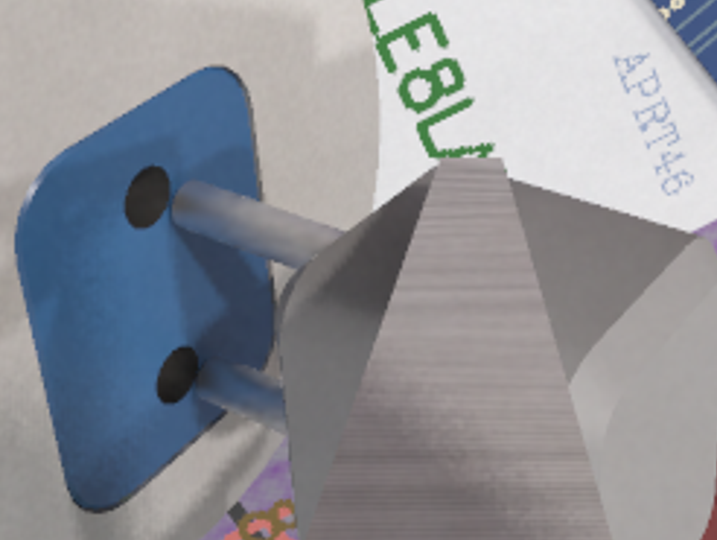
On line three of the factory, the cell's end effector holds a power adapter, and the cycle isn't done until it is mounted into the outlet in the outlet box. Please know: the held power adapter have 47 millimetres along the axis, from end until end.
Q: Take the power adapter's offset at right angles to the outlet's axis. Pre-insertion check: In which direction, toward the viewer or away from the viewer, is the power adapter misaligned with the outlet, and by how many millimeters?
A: Away from the viewer, 4.4 mm
